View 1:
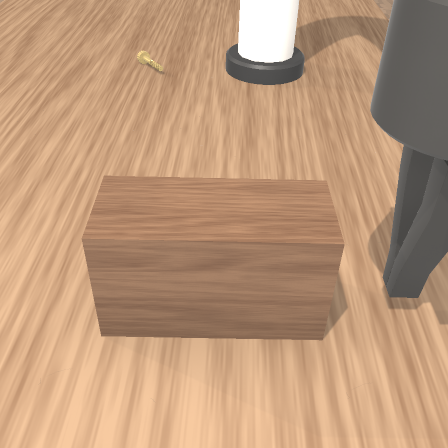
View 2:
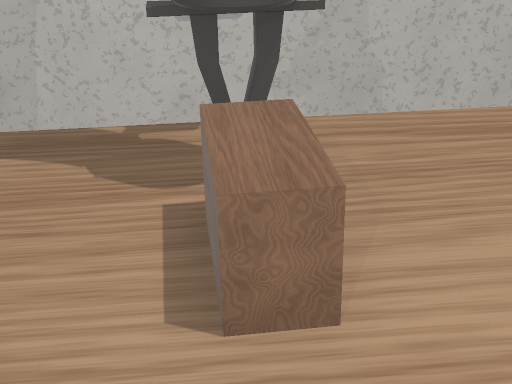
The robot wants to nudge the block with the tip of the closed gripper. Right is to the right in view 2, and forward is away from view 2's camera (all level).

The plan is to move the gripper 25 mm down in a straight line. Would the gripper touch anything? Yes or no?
Yes
